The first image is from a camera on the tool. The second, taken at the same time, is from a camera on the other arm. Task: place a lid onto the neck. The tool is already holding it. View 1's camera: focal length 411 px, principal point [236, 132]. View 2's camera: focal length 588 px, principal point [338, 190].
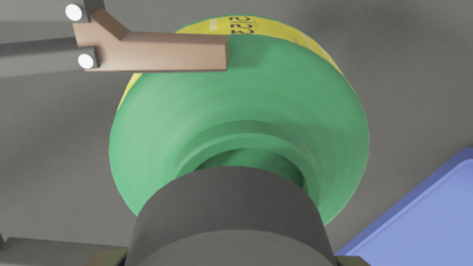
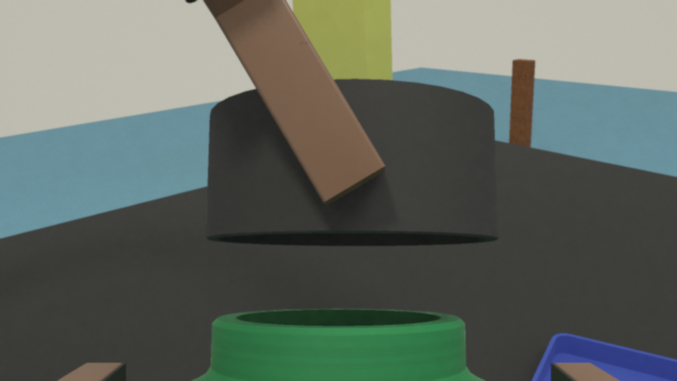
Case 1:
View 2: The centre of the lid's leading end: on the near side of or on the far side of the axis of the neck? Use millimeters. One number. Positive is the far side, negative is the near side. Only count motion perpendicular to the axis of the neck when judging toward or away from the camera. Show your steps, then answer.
View 2: leading end at [351, 240], neck at [338, 316]
View 1: leading end at [228, 242], neck at [245, 201]
Let g be the gap along the axis, d the offset away from view 2's camera, and s the offset to the right in view 2
s ≈ 2.8 mm
In view 2 it looks 15.7 mm out along the axis: 1.0 g + 0.08 d = 15.7
In view 1 it looks -6.7 mm across the axis (right is positive): 1.0 d - 0.06 s = -6.7
Solving: g = 16.2 mm, d = -6.5 mm
=> -6.5
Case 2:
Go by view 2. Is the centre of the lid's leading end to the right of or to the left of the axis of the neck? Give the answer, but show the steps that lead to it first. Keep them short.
Leading end at [351, 240], neck at [338, 316]
Gap along the axis ≈ 16.3 mm
Pushed straight on, it lands at [351, 318]
Its miss has a component of 13.1 px right
Scale that way ≈ 4.66 px/mm
Offset = 13.1 / 4.66 = 2.8 mm
=> Right
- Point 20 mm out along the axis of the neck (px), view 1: [250, 243]
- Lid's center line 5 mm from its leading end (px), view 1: [229, 254]
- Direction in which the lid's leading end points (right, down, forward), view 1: [-0.05, -0.51, 0.86]
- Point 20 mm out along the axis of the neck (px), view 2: [338, 225]
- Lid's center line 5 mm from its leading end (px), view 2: [351, 217]
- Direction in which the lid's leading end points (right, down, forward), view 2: [0.00, 0.99, -0.13]
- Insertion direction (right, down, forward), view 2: [0.00, 0.99, -0.13]
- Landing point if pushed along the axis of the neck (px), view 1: [227, 208]
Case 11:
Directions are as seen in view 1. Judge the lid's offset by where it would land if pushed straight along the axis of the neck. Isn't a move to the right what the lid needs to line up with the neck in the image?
Yes
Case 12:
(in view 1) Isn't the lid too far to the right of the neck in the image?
No
